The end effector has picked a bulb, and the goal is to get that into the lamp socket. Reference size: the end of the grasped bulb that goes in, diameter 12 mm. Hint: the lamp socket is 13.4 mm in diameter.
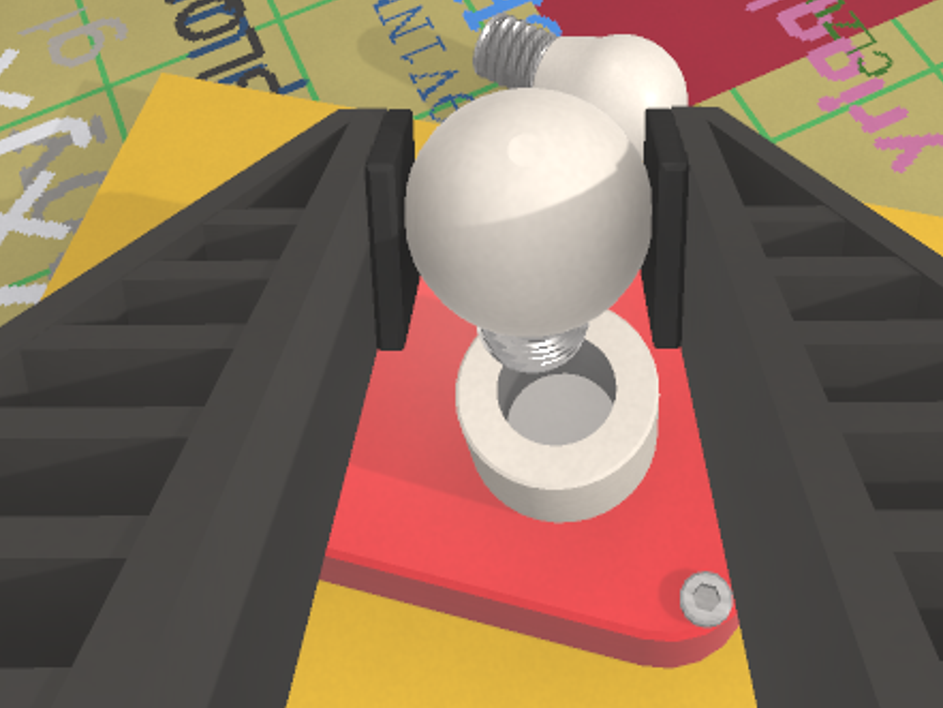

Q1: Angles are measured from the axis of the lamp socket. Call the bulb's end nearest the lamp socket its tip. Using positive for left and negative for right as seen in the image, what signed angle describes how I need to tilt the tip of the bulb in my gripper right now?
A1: -3°
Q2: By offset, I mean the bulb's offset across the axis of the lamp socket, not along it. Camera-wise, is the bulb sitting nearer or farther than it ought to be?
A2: farther
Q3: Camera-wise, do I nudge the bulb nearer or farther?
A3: nearer
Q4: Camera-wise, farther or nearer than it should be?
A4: Farther
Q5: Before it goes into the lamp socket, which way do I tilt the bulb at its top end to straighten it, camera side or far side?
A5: Far side
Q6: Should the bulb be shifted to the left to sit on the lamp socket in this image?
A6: No
